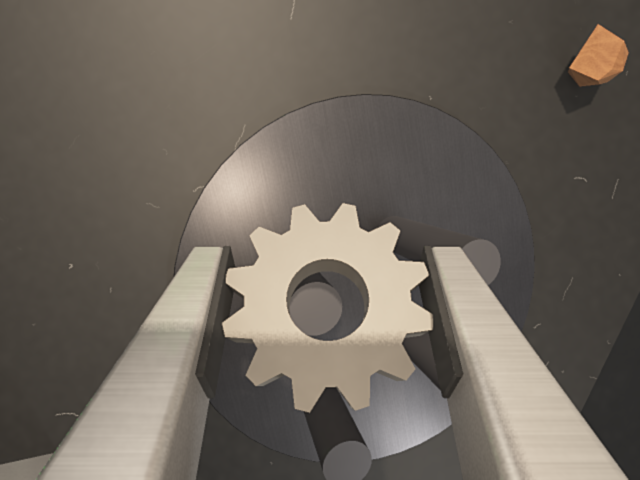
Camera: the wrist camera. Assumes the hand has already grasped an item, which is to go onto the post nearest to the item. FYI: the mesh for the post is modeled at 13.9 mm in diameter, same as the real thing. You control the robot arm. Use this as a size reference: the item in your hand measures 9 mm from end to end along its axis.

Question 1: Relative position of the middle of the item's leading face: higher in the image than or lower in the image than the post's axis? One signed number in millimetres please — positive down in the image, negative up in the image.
-4.7

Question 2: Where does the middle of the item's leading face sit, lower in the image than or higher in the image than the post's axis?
Higher

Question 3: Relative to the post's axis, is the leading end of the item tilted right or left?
Right

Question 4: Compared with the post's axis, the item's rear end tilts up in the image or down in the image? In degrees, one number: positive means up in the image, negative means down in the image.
+30

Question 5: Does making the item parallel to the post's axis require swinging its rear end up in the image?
No

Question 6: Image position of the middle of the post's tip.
(315, 309)

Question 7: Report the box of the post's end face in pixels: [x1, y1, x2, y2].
[287, 282, 342, 335]

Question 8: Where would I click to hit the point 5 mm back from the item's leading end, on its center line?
(327, 302)

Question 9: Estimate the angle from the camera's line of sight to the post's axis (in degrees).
23 degrees

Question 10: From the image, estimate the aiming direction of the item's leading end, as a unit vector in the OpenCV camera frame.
[0.00, 0.35, 0.94]

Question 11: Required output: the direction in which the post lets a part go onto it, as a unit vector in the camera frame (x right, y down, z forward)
[-0.23, -0.17, 0.96]

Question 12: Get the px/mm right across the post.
3.9

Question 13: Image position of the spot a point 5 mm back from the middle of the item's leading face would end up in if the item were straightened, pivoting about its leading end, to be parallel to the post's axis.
(332, 315)

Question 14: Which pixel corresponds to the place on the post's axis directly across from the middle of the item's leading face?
(327, 327)

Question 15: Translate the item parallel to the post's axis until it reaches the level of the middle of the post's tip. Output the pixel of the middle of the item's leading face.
(314, 291)

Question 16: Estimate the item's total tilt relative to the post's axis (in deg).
33 degrees
